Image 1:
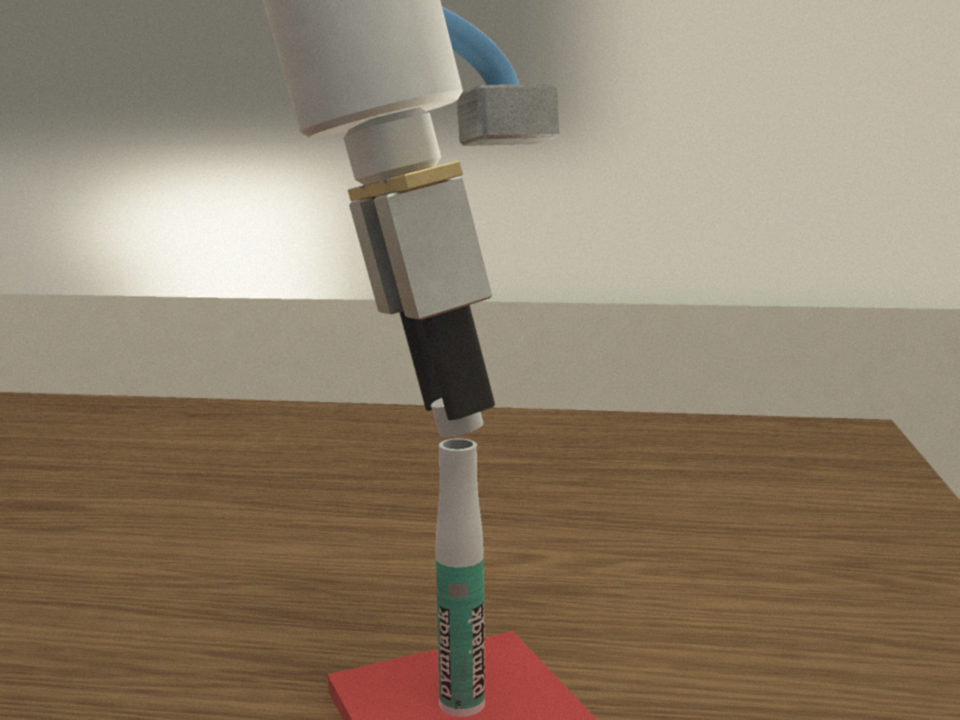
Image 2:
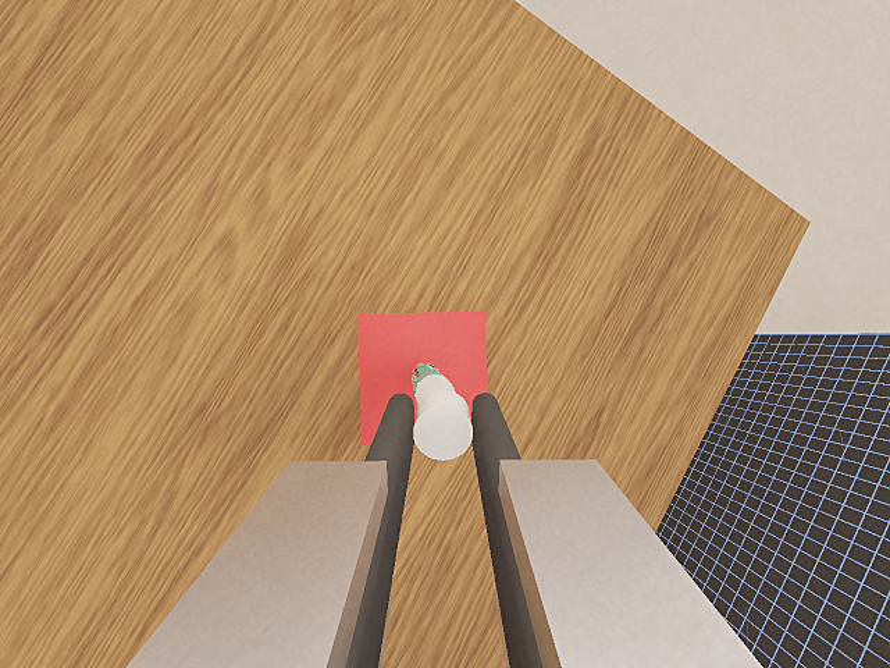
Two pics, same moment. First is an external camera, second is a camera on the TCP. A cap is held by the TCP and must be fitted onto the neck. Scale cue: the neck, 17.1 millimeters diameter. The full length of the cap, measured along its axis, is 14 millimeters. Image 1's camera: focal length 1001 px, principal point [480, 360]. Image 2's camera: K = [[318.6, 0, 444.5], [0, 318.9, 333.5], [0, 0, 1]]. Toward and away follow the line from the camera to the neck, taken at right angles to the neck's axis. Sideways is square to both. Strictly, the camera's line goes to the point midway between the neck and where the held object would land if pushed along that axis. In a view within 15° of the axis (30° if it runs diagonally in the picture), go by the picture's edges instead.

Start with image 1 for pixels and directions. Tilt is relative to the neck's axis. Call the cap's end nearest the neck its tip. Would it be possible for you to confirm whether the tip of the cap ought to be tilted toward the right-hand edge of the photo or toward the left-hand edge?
It ought to be tilted toward the left-hand edge.
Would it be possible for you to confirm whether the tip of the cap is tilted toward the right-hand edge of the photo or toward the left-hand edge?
It is tilted toward the right-hand edge.
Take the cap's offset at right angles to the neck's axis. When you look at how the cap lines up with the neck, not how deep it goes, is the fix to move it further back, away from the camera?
No
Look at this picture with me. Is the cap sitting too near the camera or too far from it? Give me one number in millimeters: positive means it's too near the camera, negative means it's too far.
-3.6 mm
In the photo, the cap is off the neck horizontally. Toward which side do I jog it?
The left side
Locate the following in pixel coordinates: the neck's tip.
[457, 444]
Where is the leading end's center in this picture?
[461, 429]
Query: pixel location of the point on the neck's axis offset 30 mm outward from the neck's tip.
[456, 380]
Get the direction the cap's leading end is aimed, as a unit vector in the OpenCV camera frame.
[0.24, 0.95, 0.19]
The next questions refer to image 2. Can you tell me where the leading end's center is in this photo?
[443, 414]
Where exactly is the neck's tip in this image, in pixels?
[447, 418]
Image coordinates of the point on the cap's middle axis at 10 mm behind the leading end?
[443, 427]
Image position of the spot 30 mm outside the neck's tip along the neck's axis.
[461, 442]
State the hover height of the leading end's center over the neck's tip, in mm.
6.0
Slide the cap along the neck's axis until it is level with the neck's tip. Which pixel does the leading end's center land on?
[441, 411]
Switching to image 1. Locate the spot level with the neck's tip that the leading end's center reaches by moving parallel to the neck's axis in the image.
[461, 441]
